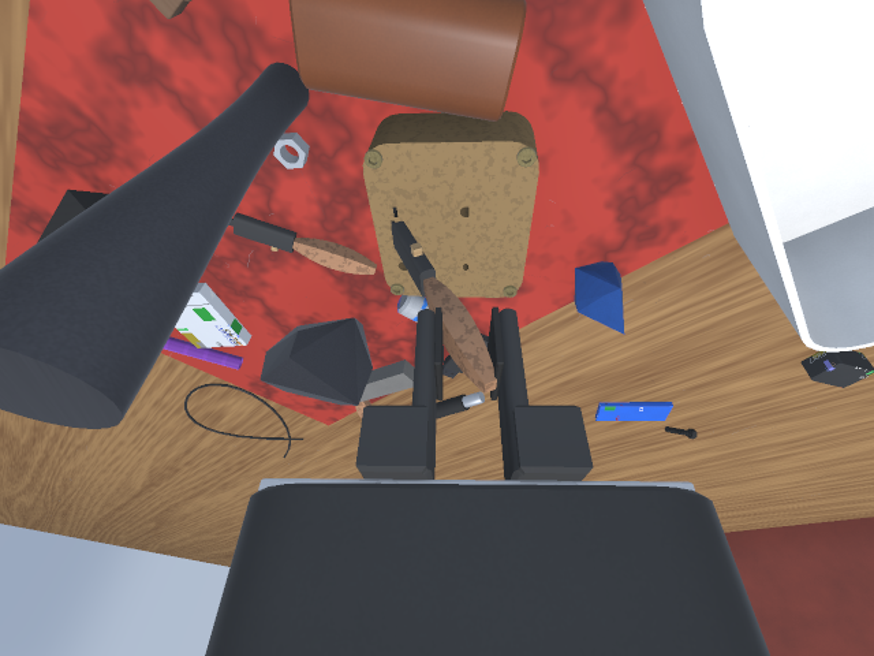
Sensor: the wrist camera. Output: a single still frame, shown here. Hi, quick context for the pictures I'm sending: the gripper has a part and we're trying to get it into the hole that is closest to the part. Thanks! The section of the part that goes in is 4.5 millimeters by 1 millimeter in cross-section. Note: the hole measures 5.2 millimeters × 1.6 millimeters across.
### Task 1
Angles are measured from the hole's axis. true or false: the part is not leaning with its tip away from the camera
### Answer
false
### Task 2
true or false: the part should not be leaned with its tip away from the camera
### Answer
true
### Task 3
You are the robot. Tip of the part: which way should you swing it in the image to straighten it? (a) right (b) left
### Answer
a
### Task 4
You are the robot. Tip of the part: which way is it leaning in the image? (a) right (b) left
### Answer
b
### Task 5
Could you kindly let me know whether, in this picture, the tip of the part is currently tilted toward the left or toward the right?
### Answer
The tip is tilted toward the left.
